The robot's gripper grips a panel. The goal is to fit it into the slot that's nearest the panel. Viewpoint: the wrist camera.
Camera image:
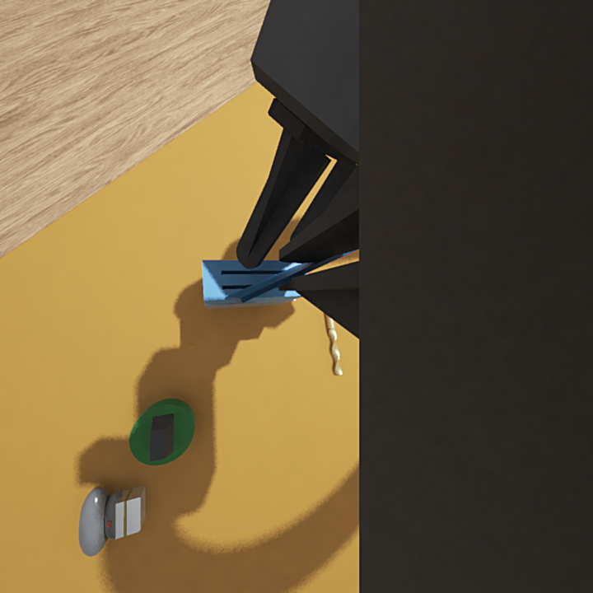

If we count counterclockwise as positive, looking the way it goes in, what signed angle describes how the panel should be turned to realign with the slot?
-22°

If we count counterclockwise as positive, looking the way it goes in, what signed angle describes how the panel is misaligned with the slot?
22°

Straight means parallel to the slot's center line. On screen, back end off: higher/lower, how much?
Lower, 5°

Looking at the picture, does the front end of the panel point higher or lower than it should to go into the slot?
higher

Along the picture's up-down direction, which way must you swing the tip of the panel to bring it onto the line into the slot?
Downward

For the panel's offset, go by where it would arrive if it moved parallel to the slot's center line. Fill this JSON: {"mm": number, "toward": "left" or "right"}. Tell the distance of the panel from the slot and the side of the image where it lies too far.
{"mm": 1, "toward": "left"}

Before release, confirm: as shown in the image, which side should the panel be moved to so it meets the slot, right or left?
Right

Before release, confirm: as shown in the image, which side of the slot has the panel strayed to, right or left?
Left

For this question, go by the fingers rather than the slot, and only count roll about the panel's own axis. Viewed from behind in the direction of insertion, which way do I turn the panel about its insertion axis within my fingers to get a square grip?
Clockwise

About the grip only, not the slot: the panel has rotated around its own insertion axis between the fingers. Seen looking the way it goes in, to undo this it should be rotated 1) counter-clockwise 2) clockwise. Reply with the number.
2

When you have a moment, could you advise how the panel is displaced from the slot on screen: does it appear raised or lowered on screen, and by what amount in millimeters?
Raised, 3 mm

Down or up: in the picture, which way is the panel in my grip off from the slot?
up
